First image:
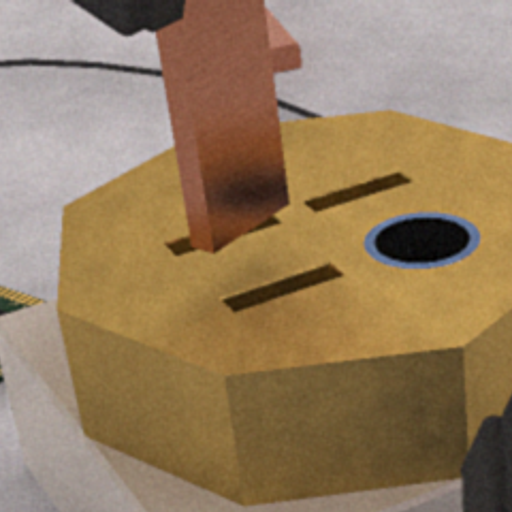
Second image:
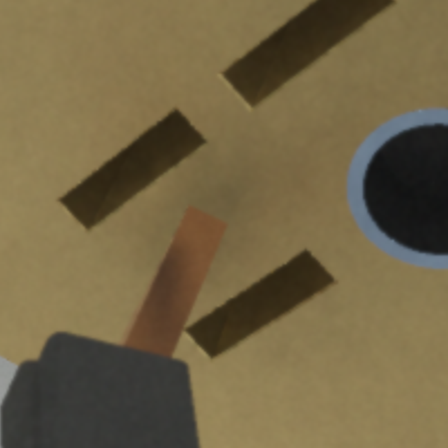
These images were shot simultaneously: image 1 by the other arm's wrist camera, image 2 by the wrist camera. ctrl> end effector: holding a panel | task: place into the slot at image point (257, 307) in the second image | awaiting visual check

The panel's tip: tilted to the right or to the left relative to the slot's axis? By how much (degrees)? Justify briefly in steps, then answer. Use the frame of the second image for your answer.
Tip at (175, 276)
10 mm back along its center line: (155, 321)
If it were straight, that would be at (156, 320)
The difference has a component of 0.4 px to the left
At about 8.33 px/mm, that's 0.4 / 8.33 = 0.0 mm
Its rear end leans asin(0.0 / 10) = 0° that way
Answer: 0°
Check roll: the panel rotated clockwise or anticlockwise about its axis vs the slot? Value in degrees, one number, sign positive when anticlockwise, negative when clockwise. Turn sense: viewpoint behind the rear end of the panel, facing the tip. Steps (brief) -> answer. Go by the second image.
Across its tip, its midline runs from (156, 267) to (194, 286)
Matched to the slot, that would run from (161, 262) to (189, 291)
So it's rolled about 24° anticlockwise
Answer: 24
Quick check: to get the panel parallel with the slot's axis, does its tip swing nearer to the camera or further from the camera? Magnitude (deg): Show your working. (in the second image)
If it were straight, the panel would be seen about 35° from end-on
It's seen about 35° from end-on
Its rear end leans 35 - 35 = 0°
Answer: 0°
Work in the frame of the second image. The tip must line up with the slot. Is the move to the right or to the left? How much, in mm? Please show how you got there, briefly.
Tip at (175, 276), slot at (257, 307)
Gap along the axis ≈ 7.2 mm
Pushed straight in, it lands at (188, 247)
Its miss has a component of 86.0 px to the left
Scale that way ≈ 7.79 px/mm
Offset = 86.0 / 7.79 = 11.0 mm
Answer: 11.0 mm right
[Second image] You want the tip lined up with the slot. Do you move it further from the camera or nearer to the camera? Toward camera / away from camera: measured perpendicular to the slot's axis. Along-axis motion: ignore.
Further
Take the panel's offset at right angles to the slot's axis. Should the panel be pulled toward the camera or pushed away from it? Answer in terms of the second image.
pushed
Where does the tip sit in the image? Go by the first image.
(241, 225)
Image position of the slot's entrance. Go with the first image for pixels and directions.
(282, 286)
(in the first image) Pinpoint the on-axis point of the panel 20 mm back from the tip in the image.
(226, 122)
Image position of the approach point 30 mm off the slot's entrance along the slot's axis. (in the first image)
(263, 128)
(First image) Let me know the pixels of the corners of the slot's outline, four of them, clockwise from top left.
(220, 298), (328, 262), (343, 275), (234, 311)
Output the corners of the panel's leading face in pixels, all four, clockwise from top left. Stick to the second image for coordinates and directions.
(189, 203), (228, 223), (162, 345), (126, 327)
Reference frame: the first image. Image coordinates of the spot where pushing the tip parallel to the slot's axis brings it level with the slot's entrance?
(246, 261)
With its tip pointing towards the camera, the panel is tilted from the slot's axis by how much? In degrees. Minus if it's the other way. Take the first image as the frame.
0
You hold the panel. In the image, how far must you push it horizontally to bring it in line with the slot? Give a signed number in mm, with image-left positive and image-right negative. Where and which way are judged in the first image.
-5.8 mm
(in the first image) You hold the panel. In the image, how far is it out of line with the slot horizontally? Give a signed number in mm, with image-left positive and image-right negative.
+5.8 mm
